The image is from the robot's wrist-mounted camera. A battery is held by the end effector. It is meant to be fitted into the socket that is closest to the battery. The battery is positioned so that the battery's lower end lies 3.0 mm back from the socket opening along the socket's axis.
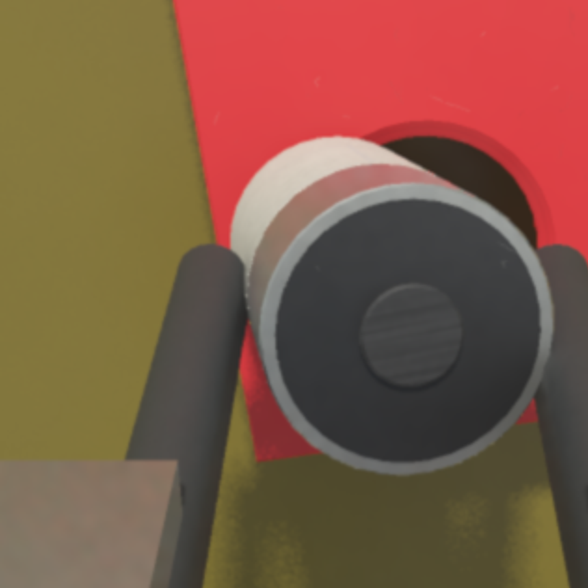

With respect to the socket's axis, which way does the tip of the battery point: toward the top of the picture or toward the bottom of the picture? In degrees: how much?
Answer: 1° down

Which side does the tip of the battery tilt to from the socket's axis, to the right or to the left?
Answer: Left

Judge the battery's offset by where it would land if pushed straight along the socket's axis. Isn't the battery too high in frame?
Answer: Yes

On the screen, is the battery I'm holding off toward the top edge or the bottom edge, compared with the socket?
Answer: top

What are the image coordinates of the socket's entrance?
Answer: [425, 251]

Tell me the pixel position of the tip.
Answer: [335, 242]

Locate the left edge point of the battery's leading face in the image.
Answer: [230, 244]

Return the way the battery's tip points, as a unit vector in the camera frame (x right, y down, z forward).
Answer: [-0.16, -0.19, 0.97]

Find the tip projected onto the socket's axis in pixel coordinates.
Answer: [426, 255]

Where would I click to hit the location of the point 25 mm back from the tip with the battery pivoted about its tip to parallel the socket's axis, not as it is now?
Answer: [328, 282]

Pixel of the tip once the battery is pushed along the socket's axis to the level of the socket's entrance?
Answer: [336, 238]
